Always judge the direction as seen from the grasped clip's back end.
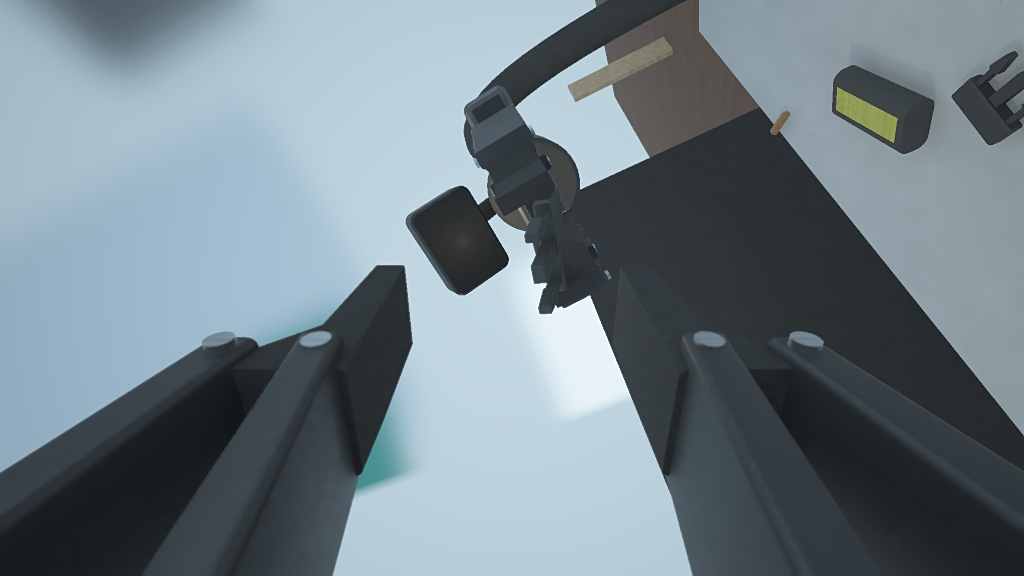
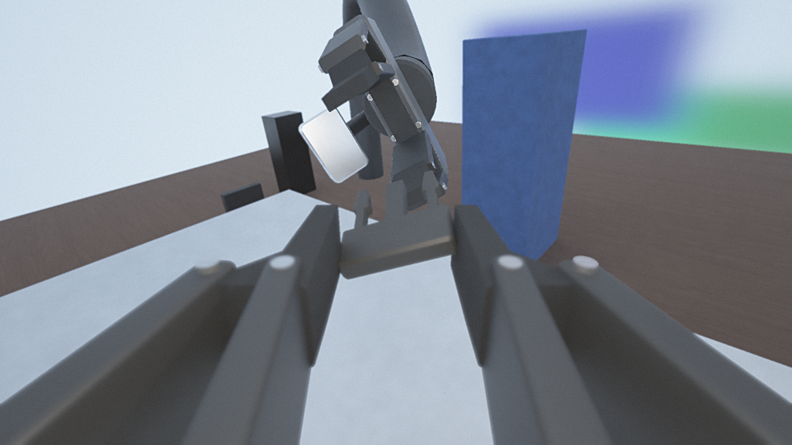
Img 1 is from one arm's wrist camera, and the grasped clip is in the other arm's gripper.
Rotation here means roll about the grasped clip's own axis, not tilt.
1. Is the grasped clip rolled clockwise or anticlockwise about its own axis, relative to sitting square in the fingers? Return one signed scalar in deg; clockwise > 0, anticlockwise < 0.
-19.4
